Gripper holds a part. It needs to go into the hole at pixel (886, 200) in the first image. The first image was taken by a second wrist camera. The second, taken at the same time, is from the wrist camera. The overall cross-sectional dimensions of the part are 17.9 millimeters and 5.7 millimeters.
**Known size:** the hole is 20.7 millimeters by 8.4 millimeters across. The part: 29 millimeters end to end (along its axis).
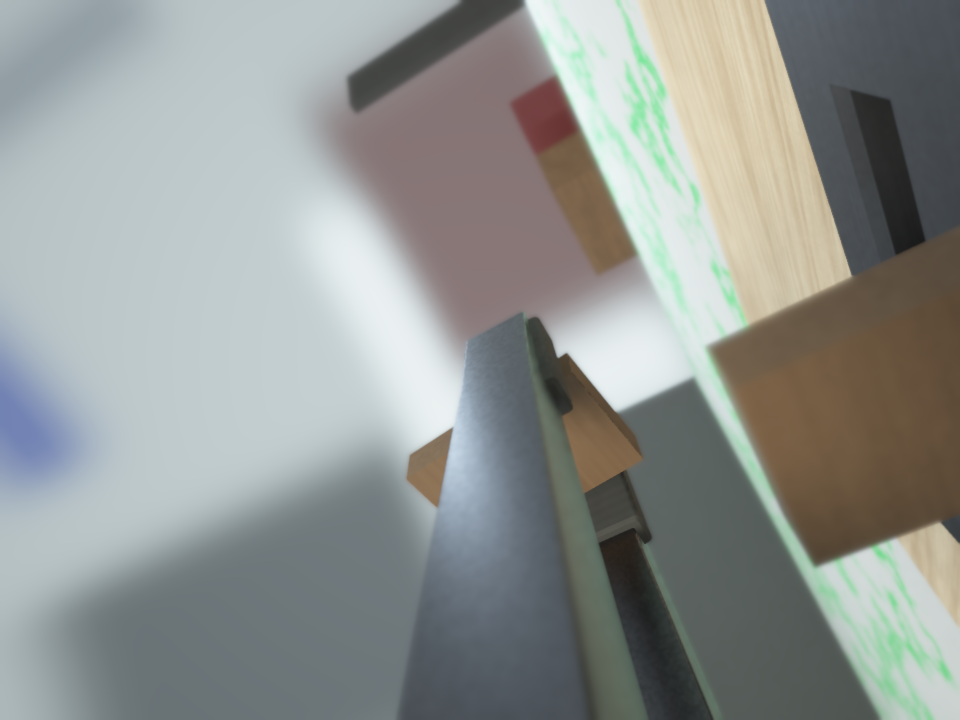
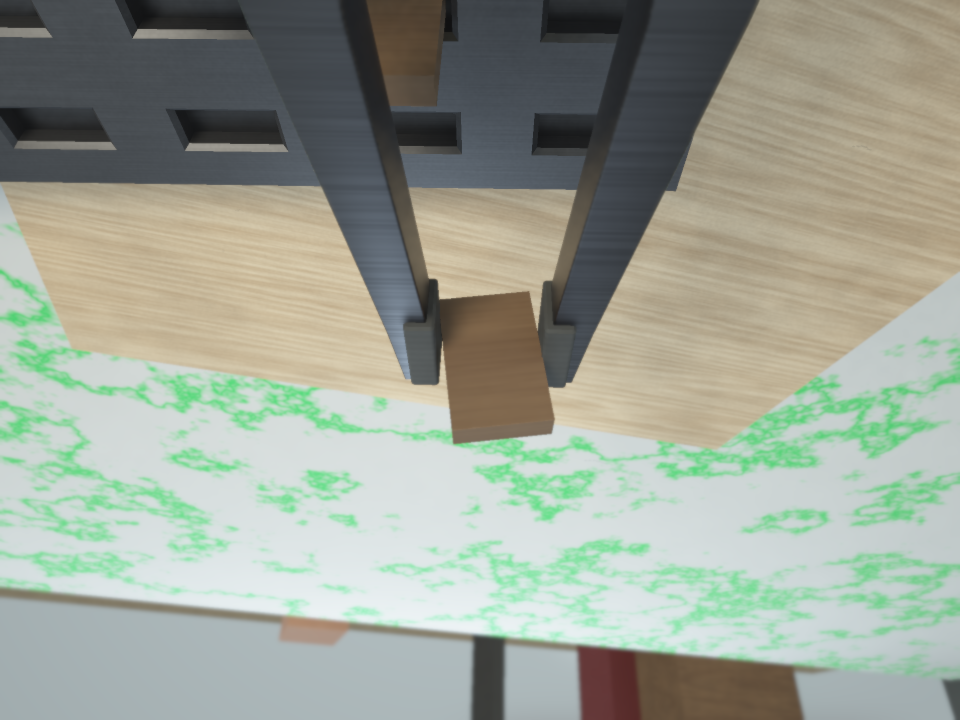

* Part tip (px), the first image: (606, 405)
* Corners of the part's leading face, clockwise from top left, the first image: (567, 351), (635, 435), (644, 459), (572, 372)
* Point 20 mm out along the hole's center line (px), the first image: (693, 295)
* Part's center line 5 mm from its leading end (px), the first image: (575, 424)
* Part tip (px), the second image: (483, 303)
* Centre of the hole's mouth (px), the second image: (407, 133)
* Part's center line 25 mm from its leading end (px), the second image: (500, 414)
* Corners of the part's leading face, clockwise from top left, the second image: (438, 299), (529, 290), (527, 308), (439, 316)
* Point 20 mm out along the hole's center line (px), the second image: (398, 199)
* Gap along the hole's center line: 35.2 mm
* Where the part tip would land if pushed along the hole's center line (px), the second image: (487, 182)
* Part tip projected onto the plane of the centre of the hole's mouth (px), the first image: (861, 287)
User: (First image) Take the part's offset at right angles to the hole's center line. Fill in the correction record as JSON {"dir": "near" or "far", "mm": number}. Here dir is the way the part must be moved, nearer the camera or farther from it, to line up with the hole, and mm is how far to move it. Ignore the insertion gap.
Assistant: {"dir": "near", "mm": 20.1}
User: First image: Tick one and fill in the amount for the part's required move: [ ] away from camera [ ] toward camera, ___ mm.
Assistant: Toward camera, 20.1 mm
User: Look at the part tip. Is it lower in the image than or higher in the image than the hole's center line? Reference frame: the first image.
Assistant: Lower
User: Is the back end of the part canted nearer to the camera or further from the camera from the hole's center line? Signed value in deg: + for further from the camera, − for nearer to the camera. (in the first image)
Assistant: +4.6
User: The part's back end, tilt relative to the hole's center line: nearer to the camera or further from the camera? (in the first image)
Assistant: Further
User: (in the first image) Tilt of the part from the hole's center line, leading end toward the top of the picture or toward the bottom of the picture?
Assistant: Up
